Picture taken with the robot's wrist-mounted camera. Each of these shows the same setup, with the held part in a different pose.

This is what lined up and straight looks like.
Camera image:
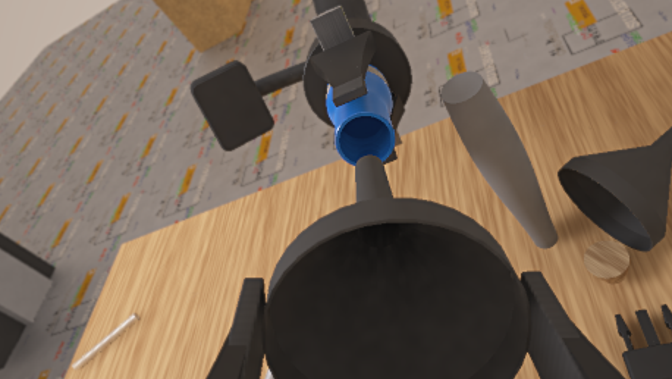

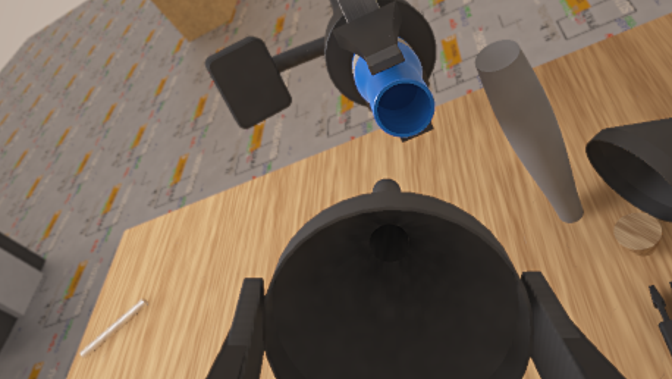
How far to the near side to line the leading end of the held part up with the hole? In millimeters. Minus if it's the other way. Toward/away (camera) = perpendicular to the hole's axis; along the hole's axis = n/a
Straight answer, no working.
20

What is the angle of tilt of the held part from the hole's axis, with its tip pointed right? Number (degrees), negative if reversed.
3

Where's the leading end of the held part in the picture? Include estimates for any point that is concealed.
(386, 192)

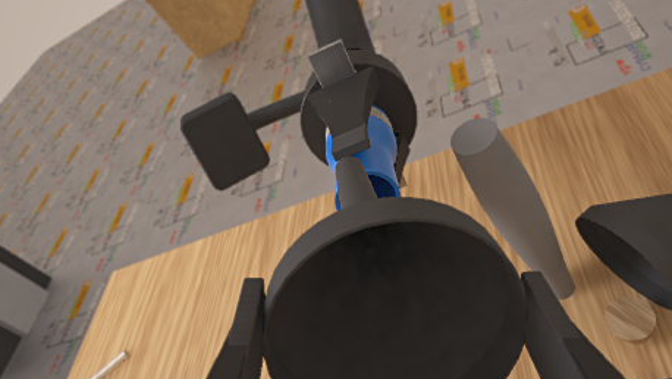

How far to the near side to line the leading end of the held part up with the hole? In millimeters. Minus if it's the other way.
-15

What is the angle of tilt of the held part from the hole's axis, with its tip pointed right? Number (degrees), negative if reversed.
-5

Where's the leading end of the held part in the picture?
(349, 169)

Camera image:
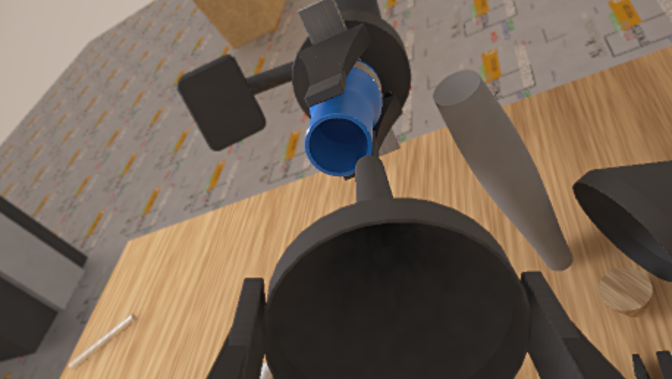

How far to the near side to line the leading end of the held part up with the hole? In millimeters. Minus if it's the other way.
8

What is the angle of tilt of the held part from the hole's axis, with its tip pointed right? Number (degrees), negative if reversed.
-4

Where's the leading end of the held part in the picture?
(369, 168)

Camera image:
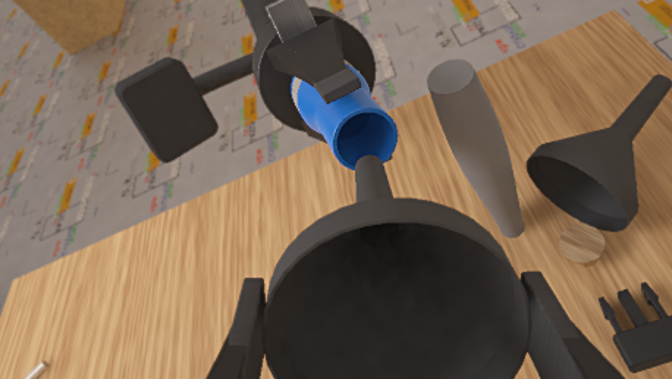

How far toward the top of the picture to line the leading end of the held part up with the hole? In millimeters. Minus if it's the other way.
11

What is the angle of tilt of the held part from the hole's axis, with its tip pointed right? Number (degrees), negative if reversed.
13

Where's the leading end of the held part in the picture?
(369, 168)

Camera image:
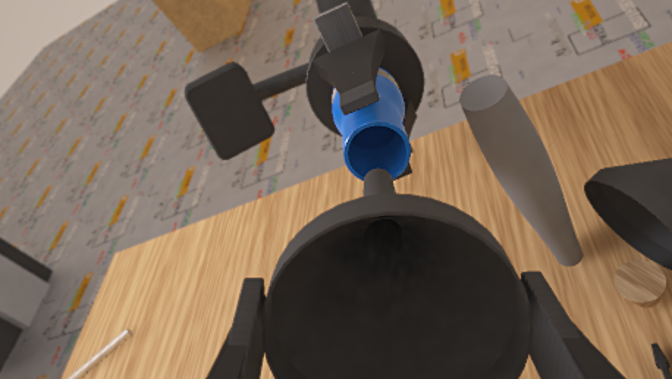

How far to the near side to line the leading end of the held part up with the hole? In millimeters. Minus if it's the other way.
11

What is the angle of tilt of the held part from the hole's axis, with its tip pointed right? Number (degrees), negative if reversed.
1

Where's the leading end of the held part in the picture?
(378, 181)

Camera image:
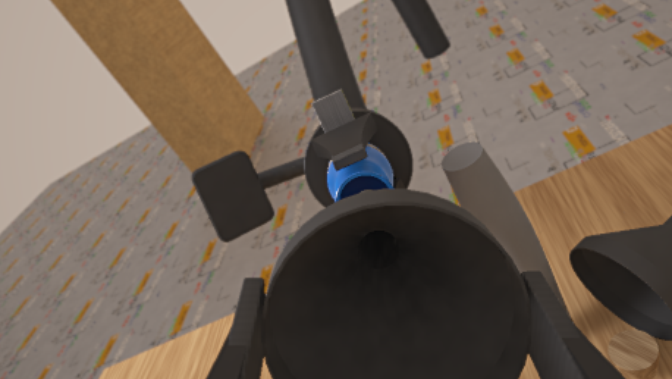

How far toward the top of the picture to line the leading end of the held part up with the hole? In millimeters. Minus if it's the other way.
-4

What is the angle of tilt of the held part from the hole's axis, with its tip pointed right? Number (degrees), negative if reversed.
0

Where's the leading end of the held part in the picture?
(368, 203)
